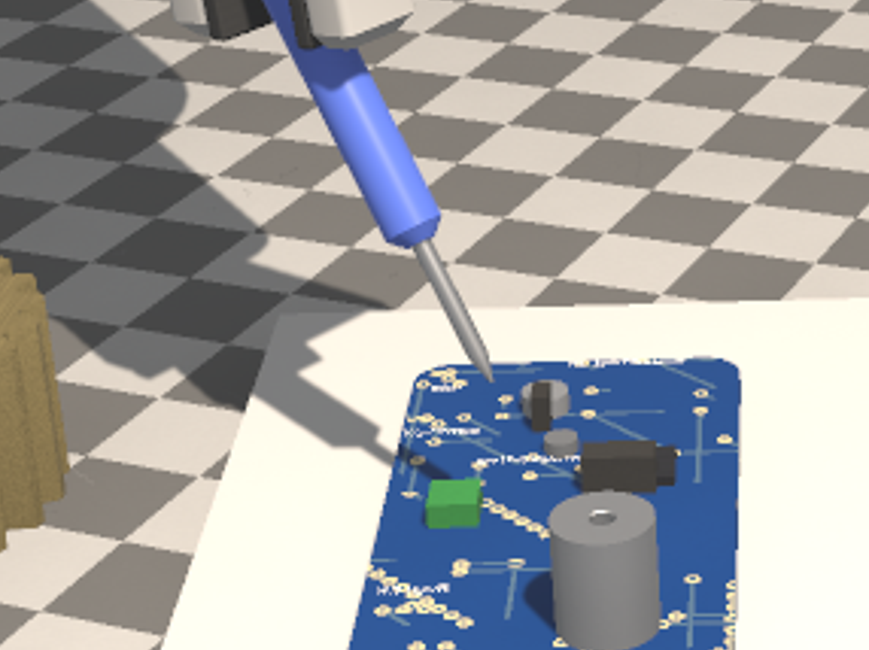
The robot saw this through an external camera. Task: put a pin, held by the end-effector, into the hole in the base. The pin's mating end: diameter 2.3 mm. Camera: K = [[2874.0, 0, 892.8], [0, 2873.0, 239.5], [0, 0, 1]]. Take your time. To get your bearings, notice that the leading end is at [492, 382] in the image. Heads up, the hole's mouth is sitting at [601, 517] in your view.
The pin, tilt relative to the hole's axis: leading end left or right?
right
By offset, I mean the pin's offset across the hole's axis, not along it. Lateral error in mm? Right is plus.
-10.9 mm
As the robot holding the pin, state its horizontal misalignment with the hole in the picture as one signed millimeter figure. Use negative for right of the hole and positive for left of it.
+10.9 mm
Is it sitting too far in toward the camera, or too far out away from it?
Too far out away from it
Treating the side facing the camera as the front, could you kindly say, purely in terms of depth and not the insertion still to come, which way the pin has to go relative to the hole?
Toward the front
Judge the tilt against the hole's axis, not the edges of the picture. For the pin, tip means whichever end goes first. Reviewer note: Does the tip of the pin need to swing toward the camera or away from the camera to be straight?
The tip needs to swing 27° away from the camera.
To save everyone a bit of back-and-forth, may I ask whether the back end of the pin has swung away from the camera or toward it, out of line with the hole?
Away
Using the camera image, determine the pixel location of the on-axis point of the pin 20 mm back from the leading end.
[411, 224]
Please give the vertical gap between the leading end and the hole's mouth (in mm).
6.3
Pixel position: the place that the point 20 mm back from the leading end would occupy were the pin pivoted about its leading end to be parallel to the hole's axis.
[479, 221]
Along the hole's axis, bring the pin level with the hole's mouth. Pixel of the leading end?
[496, 432]
